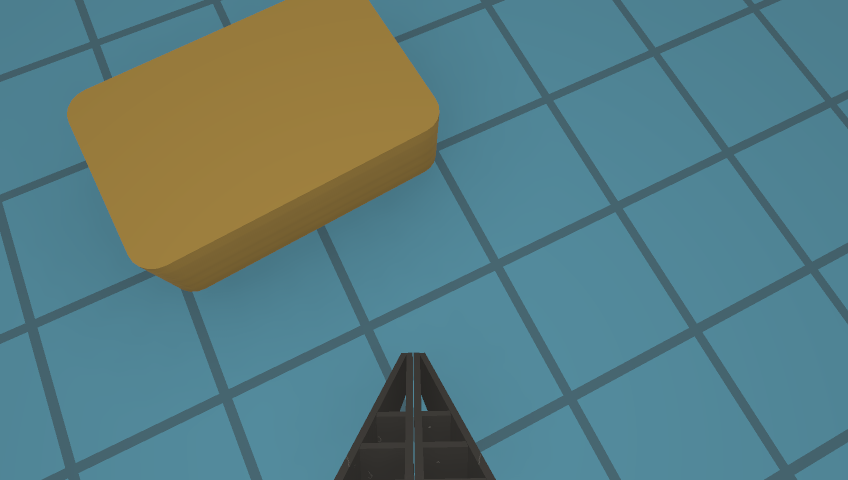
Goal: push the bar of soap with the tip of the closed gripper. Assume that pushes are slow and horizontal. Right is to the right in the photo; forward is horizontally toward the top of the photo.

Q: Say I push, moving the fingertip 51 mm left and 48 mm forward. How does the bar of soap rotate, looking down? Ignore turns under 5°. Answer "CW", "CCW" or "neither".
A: CW
